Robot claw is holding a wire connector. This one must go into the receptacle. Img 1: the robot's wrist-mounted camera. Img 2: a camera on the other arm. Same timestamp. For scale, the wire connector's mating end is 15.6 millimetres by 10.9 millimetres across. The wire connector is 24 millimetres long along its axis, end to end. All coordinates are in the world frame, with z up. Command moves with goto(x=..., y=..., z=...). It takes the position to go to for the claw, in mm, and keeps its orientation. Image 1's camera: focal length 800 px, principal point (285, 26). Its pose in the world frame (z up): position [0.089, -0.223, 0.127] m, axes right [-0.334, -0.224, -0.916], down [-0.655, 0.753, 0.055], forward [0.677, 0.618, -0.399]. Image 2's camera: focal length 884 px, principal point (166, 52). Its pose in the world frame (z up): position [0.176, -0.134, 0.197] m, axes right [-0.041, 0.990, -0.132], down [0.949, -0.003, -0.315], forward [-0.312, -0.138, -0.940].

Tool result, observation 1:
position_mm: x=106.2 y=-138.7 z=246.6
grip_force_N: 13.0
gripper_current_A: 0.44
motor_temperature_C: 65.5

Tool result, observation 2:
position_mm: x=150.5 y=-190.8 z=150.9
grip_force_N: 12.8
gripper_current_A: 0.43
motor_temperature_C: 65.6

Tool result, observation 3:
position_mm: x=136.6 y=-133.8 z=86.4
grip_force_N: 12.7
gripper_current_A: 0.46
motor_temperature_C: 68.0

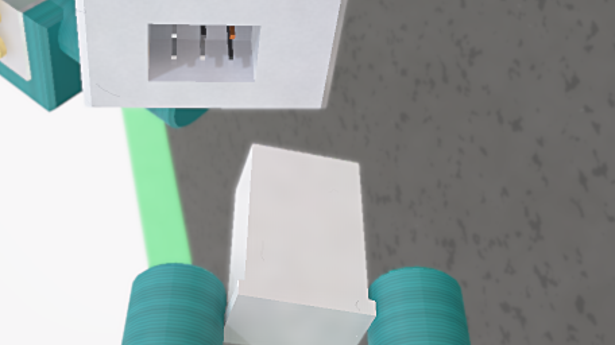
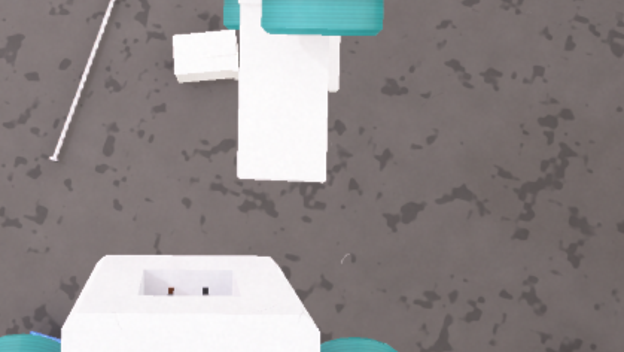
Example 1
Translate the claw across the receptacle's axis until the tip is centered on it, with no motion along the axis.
goto(x=140.4, y=-144.7, z=101.2)
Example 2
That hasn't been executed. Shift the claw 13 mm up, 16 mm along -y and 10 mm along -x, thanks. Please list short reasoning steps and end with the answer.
Now at x=136.6 y=-133.8 z=86.4
Move by x=-10.0 y=-16.0 z=13.0
x: 136.6 - 10.0 = 126.6
y: -133.8 - 16.0 = -149.8
z: 86.4 + 13.0 = 99.4
Answer: goto(x=126.6, y=-149.8, z=99.4)
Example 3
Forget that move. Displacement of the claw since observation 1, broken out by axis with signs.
x=30.4 y=4.9 z=-160.2
